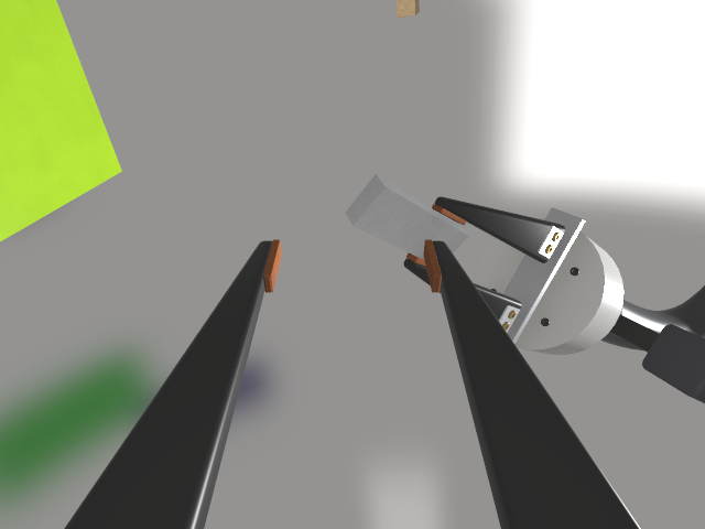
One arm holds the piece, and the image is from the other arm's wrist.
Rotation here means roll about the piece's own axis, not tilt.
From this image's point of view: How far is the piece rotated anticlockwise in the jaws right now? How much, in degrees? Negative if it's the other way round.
-18
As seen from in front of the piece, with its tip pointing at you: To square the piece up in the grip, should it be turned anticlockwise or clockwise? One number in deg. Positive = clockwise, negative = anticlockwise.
-18
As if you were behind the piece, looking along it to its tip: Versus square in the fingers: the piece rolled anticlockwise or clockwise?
Anticlockwise
